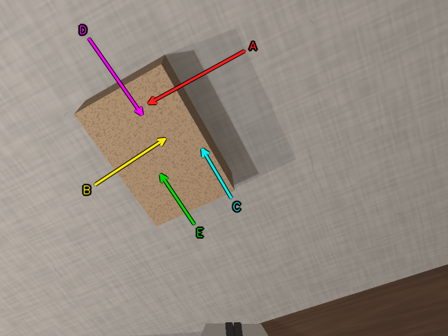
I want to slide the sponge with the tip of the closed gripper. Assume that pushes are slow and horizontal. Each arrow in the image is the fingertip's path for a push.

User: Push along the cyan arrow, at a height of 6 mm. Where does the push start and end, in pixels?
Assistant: From (230, 197) to (202, 149)

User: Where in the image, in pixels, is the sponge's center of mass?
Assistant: (160, 146)

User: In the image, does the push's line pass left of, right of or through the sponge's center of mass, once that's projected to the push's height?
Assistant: Right of it

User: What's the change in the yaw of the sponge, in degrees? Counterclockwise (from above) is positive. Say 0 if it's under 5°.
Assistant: 13
